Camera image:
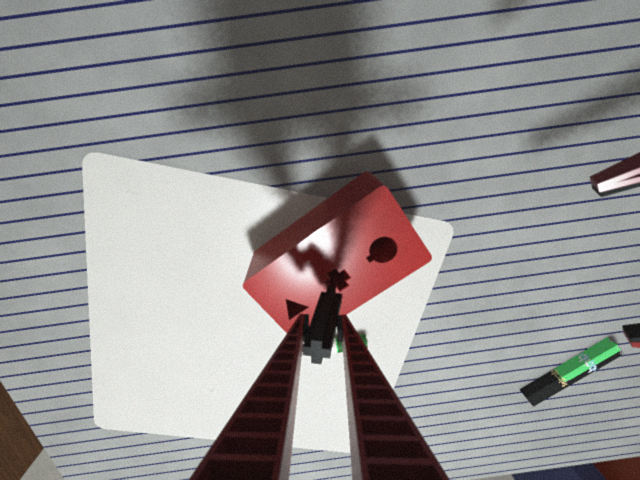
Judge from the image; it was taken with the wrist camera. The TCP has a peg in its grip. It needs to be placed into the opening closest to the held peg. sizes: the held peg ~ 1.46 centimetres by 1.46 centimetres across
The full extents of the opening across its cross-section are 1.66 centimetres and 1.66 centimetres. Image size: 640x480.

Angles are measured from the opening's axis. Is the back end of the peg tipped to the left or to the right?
left

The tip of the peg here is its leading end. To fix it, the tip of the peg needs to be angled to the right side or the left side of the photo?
It needs to be angled to the left side.

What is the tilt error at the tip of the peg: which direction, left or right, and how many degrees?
Right, 12°

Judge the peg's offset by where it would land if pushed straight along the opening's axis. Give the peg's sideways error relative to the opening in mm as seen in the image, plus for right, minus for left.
-6.2 mm

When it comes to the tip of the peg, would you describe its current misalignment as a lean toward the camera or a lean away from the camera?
Away

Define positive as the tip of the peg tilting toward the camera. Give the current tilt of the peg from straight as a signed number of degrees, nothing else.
-4

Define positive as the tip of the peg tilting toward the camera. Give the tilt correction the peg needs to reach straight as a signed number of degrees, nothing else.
4

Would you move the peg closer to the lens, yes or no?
Yes

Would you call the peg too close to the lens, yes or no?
No

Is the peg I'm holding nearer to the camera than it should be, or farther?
It's farther than it should be.
